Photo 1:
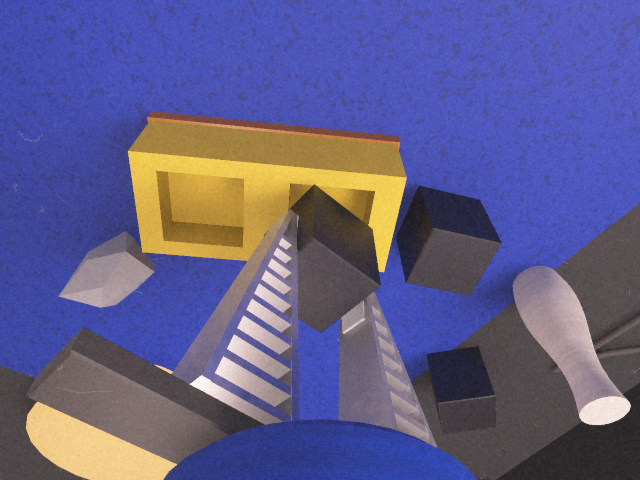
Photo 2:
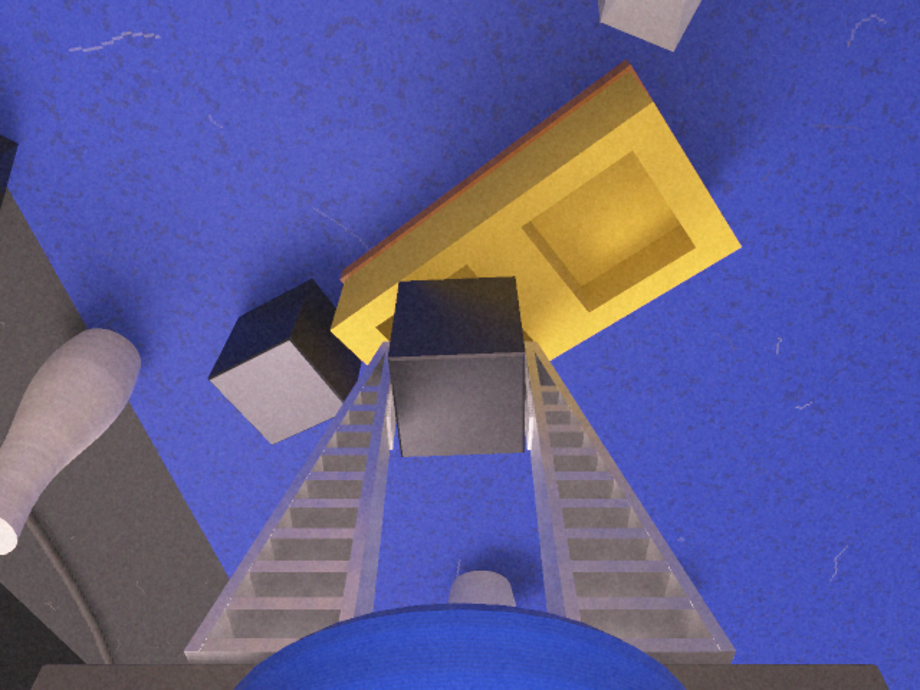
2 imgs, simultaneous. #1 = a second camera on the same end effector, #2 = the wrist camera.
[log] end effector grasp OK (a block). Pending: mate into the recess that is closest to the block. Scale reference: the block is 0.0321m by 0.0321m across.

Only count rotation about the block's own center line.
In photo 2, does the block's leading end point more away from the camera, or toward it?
Away
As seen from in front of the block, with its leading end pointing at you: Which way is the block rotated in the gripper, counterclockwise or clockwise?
Clockwise
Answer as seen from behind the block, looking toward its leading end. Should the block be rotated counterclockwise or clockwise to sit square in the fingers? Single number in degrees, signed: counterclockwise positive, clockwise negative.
-3
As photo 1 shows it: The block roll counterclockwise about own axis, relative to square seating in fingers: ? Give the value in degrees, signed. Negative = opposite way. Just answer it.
3
